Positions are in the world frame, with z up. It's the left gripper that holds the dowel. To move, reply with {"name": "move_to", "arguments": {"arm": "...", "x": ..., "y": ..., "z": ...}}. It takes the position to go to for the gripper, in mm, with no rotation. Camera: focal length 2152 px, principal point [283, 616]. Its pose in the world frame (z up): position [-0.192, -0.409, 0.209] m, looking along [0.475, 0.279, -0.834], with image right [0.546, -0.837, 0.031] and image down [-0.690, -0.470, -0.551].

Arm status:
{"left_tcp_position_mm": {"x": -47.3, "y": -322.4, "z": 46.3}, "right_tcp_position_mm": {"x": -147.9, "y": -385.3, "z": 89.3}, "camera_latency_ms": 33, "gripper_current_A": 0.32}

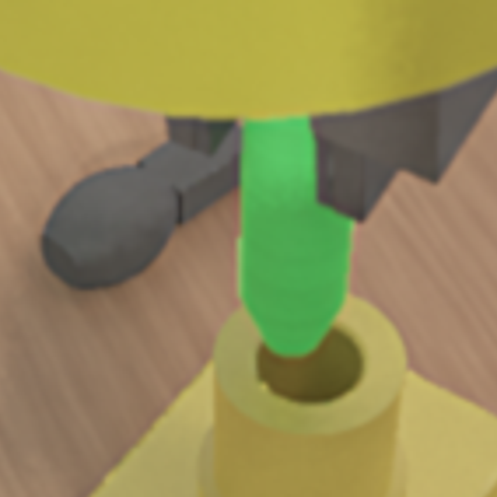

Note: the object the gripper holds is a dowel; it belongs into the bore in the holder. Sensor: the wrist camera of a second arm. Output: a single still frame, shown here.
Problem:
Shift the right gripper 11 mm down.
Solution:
{"name": "move_to", "arguments": {"arm": "right", "x": -147.9, "y": -385.3, "z": 78.3}}
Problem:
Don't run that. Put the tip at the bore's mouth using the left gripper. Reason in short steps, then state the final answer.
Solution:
Now at {"x": -47.3, "y": -322.4, "z": 46.3}
Move by {"x": 0.5, "y": -2.4, "z": -3.6}
x: -47.3 + 0.5 = -46.8
y: -322.4 - 2.4 = -324.8
z: 46.3 - 3.6 = 42.7
Answer: {"name": "move_to", "arguments": {"arm": "left", "x": -46.8, "y": -324.8, "z": 42.7}}
